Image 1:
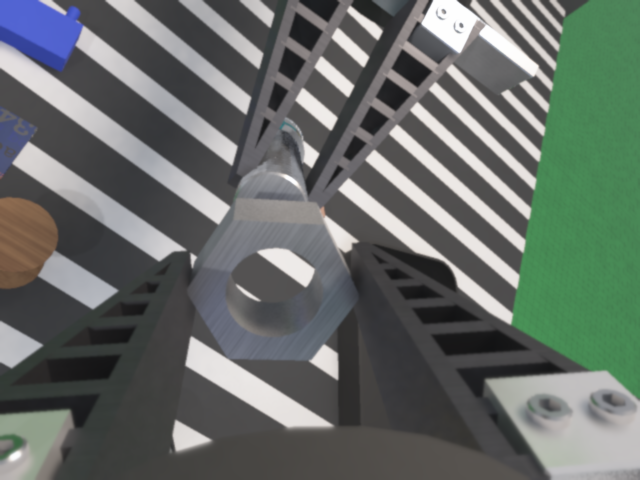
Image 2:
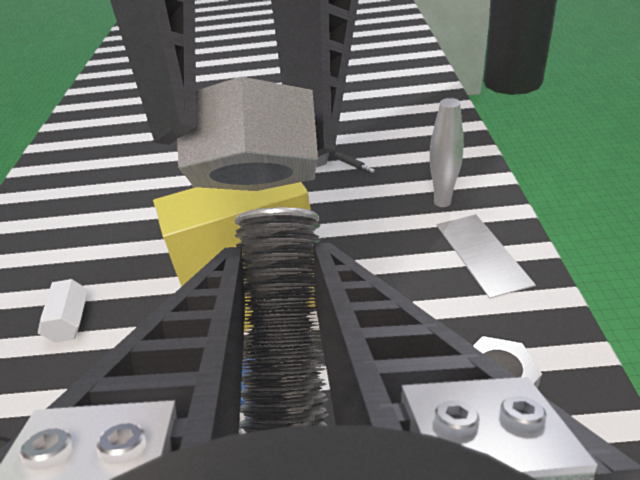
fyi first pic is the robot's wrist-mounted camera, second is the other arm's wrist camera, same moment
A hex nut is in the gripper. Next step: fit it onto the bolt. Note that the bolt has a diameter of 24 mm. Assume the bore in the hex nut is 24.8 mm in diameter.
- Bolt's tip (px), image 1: [270, 209]
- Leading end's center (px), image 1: [272, 263]
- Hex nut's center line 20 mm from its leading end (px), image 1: [274, 293]
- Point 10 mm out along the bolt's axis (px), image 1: [269, 218]
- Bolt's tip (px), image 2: [277, 216]
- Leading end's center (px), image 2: [251, 174]
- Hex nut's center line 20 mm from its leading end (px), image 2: [247, 109]
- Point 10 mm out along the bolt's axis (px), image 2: [276, 181]
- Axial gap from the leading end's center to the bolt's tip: 1.50 cm
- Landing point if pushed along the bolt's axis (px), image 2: [252, 224]
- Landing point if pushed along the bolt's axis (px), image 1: [273, 246]
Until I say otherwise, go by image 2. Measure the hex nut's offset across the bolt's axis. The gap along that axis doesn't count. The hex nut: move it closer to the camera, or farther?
Closer
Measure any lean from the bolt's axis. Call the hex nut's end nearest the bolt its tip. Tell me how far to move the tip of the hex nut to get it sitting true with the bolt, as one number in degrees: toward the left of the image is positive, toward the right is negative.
2°
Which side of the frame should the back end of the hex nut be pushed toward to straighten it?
Right
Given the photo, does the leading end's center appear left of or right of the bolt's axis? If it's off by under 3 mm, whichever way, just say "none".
Left
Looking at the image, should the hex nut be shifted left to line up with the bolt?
No
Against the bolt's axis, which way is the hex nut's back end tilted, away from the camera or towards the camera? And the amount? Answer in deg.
Towards, 1°
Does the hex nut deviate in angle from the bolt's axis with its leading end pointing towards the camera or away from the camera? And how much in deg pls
Away, 1°
